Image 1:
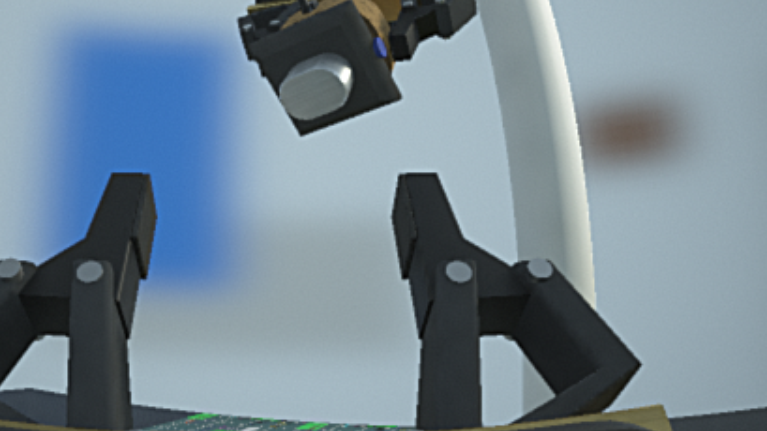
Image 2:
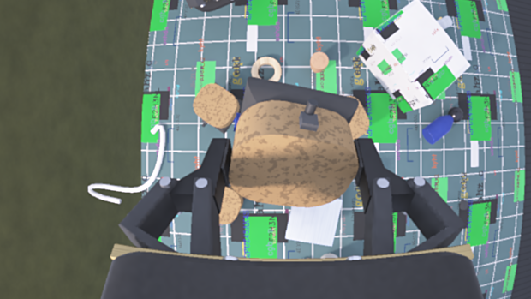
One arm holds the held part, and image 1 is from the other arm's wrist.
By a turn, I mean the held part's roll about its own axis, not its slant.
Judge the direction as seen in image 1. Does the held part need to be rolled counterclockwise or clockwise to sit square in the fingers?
clockwise

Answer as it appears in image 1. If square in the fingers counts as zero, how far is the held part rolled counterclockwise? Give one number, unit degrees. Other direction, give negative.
15

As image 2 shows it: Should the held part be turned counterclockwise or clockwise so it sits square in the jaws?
counterclockwise

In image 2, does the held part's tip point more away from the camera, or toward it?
away
